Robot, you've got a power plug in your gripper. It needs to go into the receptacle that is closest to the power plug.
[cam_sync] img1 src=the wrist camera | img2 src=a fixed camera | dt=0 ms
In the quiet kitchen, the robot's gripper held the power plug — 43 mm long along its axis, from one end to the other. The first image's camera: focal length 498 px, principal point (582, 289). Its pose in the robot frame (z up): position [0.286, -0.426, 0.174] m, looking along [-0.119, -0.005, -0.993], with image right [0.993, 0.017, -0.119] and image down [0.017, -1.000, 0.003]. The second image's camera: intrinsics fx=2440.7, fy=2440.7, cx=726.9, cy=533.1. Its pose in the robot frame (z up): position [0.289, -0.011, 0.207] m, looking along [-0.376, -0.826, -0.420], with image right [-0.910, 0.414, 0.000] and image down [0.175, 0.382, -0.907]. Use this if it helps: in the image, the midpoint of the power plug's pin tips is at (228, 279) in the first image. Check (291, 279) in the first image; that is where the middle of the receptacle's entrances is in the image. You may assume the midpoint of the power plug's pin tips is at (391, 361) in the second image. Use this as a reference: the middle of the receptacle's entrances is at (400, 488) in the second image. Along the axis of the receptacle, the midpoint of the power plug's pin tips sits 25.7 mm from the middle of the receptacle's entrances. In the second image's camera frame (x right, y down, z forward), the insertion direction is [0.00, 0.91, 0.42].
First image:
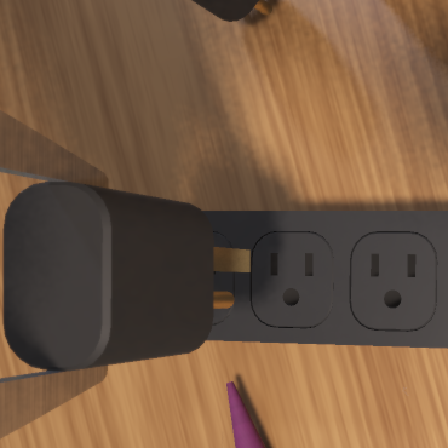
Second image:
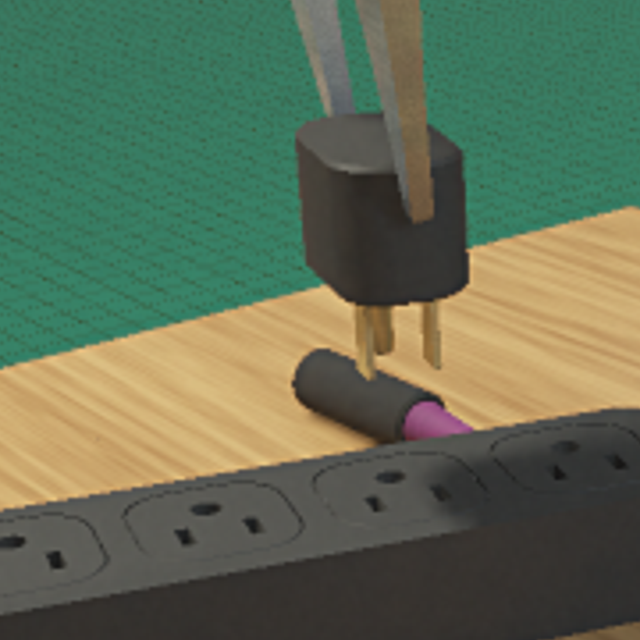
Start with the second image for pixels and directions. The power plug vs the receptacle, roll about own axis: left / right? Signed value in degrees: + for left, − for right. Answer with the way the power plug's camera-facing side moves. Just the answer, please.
0
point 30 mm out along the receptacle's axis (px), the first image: (215, 277)
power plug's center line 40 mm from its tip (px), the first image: (67, 276)
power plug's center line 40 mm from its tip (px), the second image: (378, 152)
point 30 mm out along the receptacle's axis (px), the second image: (390, 340)
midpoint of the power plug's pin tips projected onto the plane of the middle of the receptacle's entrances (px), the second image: (399, 487)
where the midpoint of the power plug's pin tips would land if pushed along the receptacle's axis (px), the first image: (291, 280)
